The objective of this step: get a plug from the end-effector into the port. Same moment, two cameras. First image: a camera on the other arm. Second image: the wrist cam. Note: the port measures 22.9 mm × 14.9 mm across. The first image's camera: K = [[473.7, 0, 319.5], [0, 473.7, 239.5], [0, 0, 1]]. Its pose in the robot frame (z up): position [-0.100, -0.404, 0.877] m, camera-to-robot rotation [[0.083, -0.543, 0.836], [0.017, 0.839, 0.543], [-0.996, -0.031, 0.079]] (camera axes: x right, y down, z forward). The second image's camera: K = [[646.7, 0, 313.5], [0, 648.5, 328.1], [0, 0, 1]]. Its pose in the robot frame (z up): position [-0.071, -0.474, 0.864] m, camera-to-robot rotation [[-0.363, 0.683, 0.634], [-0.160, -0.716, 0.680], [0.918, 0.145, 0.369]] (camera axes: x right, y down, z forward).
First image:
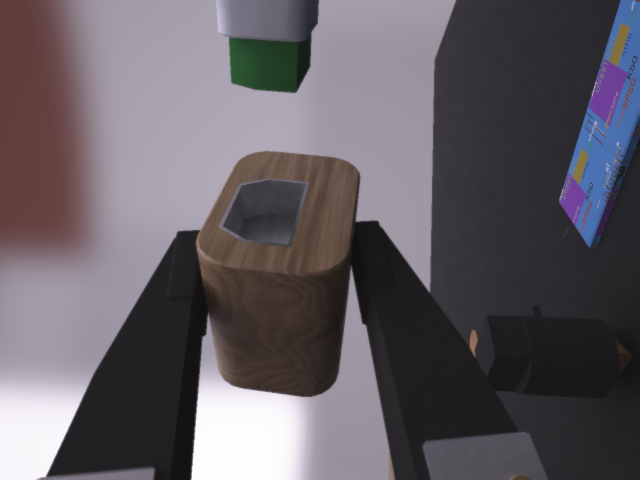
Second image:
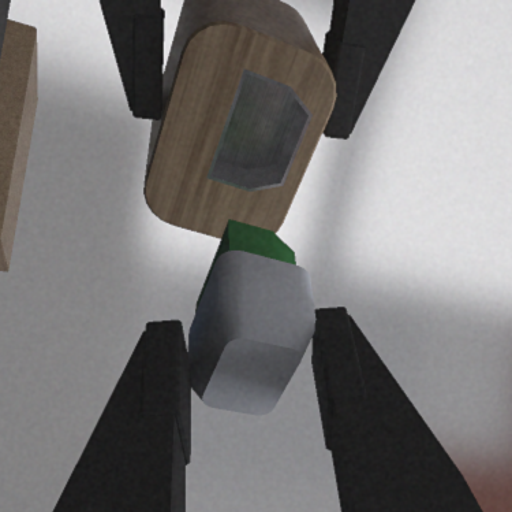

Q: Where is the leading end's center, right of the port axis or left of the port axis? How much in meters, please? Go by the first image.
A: Right, 0.003 m

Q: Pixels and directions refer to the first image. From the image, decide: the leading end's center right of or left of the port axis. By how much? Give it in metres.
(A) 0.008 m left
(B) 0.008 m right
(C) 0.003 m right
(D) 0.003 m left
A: C

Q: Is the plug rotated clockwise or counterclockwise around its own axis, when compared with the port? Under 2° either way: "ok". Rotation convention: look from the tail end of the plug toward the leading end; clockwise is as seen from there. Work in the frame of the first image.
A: ok

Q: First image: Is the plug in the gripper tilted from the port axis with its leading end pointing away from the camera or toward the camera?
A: Toward

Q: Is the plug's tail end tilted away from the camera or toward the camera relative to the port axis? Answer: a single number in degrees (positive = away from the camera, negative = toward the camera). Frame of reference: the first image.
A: 7

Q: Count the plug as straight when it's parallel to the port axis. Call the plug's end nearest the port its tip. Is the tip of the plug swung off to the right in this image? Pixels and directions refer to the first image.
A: No.

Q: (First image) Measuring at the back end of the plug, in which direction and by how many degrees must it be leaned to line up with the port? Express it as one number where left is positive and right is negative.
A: +2°

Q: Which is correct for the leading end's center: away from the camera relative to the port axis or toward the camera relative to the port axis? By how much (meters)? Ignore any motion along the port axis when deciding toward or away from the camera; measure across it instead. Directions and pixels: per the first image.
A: Away, 0.018 m

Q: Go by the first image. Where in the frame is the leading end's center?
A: (272, 76)

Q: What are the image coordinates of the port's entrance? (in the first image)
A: (265, 208)

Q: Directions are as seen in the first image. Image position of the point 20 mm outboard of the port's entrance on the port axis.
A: (260, 125)

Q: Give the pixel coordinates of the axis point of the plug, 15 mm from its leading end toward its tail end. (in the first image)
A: (271, 2)

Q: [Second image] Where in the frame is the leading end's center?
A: (246, 271)

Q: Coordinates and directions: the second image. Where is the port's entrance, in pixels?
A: (261, 139)

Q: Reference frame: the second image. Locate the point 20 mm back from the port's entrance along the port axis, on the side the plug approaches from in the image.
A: (270, 181)

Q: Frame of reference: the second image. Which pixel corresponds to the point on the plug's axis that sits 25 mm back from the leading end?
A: (250, 366)

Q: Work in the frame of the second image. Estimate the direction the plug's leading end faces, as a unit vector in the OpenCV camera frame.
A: [-0.10, -0.71, 0.70]

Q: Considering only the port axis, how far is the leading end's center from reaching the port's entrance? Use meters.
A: 0.023 m

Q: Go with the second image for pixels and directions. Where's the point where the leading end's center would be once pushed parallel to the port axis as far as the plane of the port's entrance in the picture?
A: (240, 216)

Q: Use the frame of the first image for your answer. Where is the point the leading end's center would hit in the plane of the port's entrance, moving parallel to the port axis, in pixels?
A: (274, 164)

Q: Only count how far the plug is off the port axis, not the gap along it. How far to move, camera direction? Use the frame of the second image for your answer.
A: 17 mm toward the camera.
